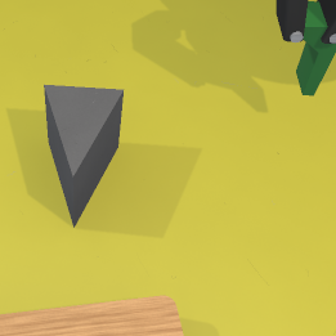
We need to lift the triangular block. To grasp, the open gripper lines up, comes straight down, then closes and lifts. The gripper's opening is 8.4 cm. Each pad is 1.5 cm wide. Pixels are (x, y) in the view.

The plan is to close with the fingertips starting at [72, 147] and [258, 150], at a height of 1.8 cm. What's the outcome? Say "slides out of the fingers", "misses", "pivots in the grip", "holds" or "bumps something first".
bumps something first
